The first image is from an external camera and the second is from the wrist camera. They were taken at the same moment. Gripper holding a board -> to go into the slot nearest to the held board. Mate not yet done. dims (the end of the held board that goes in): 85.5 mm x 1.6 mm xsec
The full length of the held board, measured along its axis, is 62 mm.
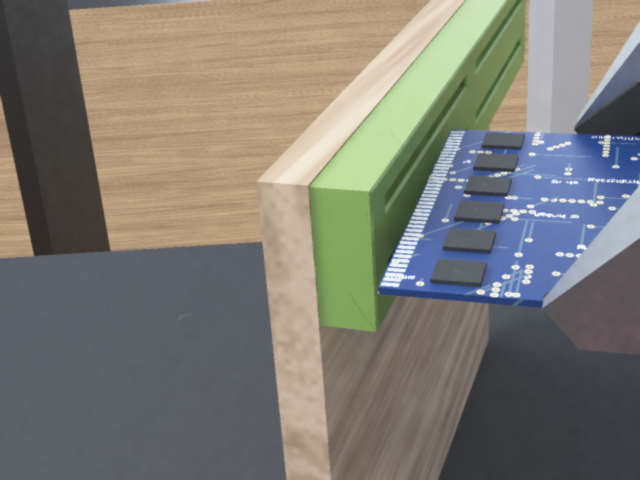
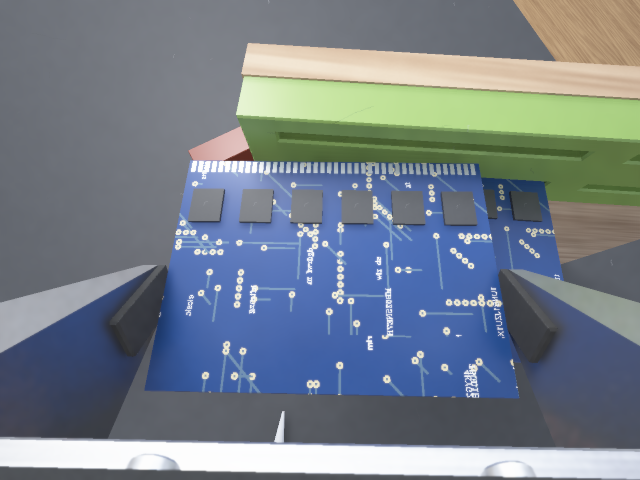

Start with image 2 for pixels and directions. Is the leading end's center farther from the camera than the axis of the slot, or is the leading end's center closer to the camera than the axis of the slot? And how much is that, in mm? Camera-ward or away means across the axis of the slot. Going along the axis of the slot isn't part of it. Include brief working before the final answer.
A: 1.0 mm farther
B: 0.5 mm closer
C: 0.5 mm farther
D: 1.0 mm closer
Image 2: leading end at (333, 163), slot at (431, 146)
Image 1: leading end at (419, 199), slot at (432, 134)
Let g be the gap along the axis, d the offset away from image 2's camera, and s the offset to the right in image 2
s ≈ -28.0 mm
In image 2 it looks 0.3 mm out along the axis: 0.81 g + 0.58 d + 0.11 s = 0.3
In image 1 it looks 15.4 mm across the axis (down is positive): 0.85 d - 0.52 s = 15.4
Solving: g = 3.5 mm, d = 1.0 mm
=> A

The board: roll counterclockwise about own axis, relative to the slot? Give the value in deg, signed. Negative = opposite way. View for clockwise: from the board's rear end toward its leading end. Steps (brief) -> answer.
Across its leading end, its midline runs from (198, 161) to (470, 164)
Matched to the slot, that would run from (197, 160) to (469, 166)
So it's rolled about 1° counterclockwise
=> 1

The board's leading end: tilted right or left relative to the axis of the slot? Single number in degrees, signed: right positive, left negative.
-3

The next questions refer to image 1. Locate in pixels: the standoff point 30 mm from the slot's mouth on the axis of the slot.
(551, 140)

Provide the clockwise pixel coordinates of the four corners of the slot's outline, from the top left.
(466, 76), (466, 87), (386, 209), (386, 195)

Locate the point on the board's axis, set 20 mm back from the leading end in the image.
(506, 204)

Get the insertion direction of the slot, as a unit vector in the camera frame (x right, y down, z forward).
[-0.94, -0.09, 0.32]

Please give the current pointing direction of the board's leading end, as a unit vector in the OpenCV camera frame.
[-0.96, -0.07, 0.28]

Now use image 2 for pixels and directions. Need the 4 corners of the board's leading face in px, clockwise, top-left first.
(197, 160), (471, 163), (469, 166), (199, 163)

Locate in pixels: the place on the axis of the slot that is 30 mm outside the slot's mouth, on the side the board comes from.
(437, 247)

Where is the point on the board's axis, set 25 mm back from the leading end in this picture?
(332, 242)

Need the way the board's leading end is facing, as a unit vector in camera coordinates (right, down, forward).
[0.02, -0.95, 0.32]

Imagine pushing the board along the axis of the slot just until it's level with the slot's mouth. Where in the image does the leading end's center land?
(334, 153)

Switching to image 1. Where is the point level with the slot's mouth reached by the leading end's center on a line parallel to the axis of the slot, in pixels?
(405, 198)

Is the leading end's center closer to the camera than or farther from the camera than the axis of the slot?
closer

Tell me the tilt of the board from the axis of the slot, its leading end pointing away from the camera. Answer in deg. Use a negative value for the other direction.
-3

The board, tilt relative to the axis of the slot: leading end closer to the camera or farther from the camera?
closer
